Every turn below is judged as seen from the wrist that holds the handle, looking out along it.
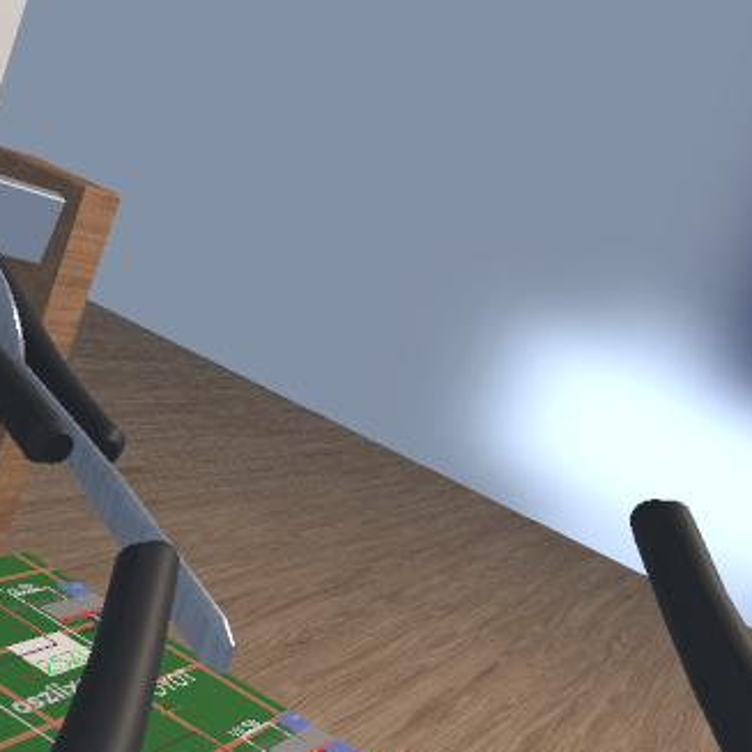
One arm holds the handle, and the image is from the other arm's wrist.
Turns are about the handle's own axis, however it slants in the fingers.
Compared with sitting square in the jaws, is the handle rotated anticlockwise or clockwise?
Clockwise

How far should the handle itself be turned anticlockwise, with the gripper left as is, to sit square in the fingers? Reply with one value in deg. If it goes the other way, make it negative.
15.3
